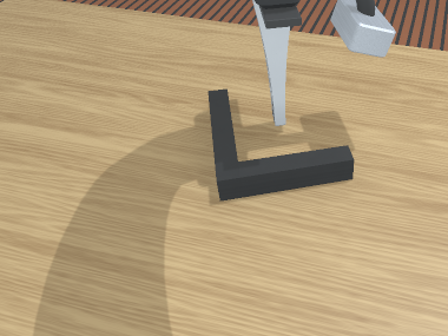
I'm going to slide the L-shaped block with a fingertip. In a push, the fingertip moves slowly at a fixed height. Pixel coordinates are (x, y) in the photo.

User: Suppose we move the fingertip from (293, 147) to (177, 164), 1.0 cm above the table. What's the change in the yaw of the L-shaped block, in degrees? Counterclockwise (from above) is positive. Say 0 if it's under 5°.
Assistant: 0
